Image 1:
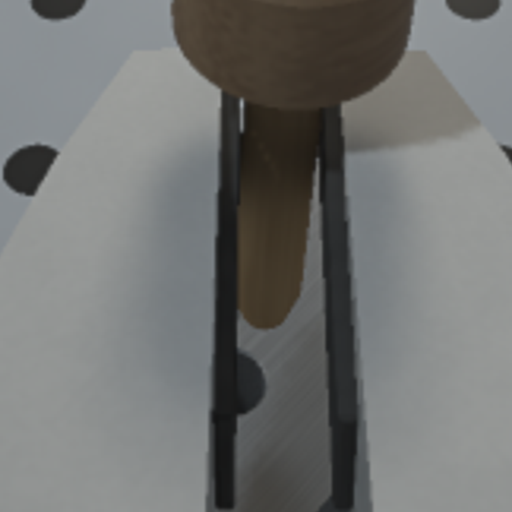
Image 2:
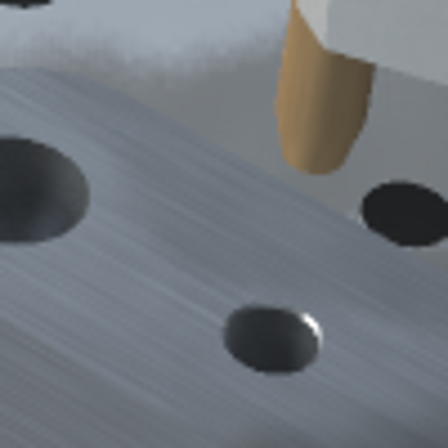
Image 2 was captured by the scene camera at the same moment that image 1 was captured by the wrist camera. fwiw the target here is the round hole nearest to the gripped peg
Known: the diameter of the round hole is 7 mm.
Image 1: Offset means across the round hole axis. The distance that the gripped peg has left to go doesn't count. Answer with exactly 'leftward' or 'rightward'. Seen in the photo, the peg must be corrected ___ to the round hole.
leftward
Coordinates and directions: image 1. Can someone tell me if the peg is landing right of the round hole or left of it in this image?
It's landing right of it.
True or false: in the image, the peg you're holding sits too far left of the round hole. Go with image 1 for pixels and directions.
False
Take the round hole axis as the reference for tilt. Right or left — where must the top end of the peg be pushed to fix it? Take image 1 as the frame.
It must be pushed to the left.
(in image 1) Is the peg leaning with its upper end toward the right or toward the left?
Its upper end is leaning toward the right.
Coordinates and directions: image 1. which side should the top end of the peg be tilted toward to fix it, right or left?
left
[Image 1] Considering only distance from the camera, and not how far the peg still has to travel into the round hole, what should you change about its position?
Move it farther from the camera
